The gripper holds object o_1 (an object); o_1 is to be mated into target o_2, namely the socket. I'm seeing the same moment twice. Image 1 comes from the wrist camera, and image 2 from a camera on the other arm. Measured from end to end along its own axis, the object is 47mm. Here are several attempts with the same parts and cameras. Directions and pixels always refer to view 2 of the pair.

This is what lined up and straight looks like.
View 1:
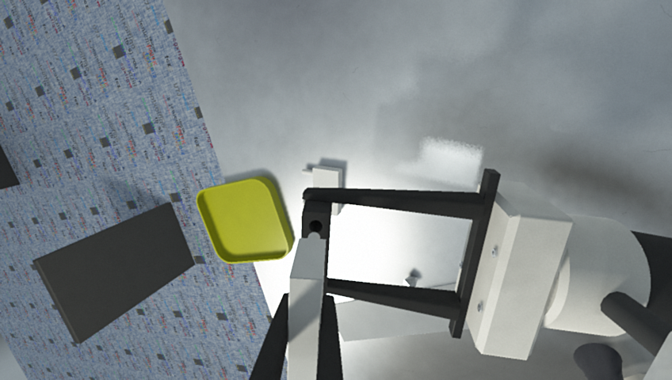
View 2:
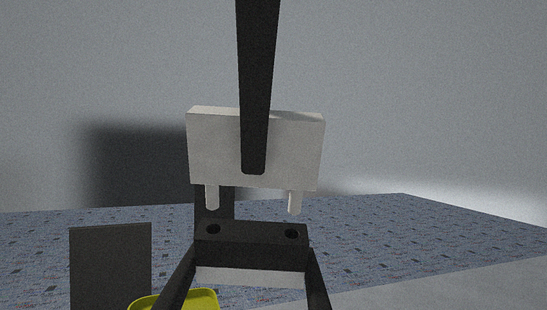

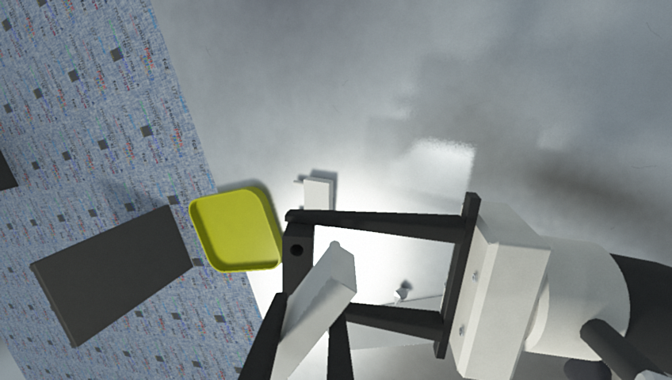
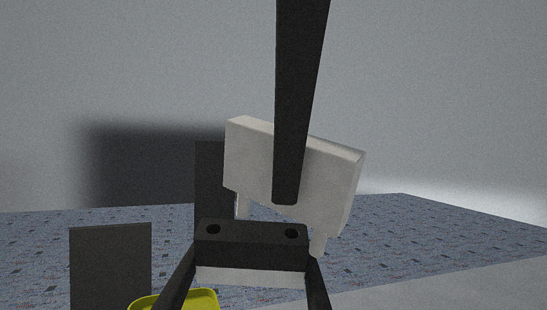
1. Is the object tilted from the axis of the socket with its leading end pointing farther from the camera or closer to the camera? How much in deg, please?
0°

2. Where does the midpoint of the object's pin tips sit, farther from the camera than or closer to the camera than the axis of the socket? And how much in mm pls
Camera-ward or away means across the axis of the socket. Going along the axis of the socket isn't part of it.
10.2 mm closer
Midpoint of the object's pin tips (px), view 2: [276, 233]
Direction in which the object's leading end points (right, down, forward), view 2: [-0.11, 0.91, 0.41]
